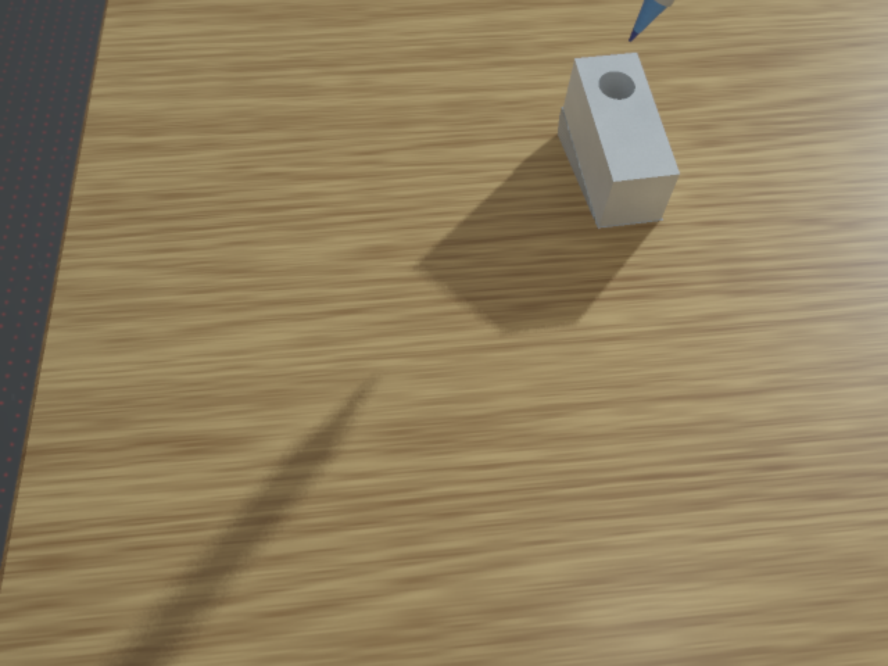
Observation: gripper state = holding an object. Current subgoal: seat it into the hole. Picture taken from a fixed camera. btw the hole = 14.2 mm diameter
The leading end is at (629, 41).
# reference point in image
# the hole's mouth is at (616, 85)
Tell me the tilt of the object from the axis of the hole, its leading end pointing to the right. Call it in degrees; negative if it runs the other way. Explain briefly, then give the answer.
Leading end at (629, 41)
10 mm back along its center line: (644, 18)
If it were straight, that would be at (635, 21)
The difference has a component of 8.3 px to the right
At about 2.82 px/mm, that's 8.3 / 2.82 = 2.9 mm
Its back end leans asin(2.9 / 10) = 17° that way, so its leading end points to the left
Answer: -17
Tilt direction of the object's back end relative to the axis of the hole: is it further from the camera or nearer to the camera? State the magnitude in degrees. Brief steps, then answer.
If it were straight, the object would be seen about 46° from end-on
It's seen about 71° from end-on
Its back end leans 71 - 46 = 25° further from the camera, so its leading end points nearer to the camera
Answer: further, 25 degrees
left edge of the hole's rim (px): (598, 80)
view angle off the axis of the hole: 43 degrees
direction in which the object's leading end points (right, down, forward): [-0.45, 0.67, 0.59]
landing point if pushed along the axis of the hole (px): (616, 84)
